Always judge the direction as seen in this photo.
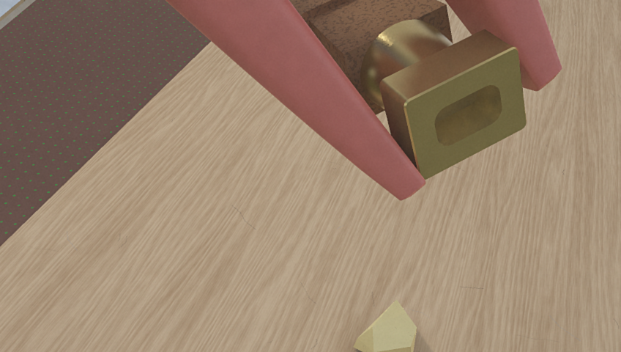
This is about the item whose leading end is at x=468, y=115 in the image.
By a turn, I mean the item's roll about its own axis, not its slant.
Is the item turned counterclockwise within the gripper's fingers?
no

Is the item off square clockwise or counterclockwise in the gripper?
clockwise
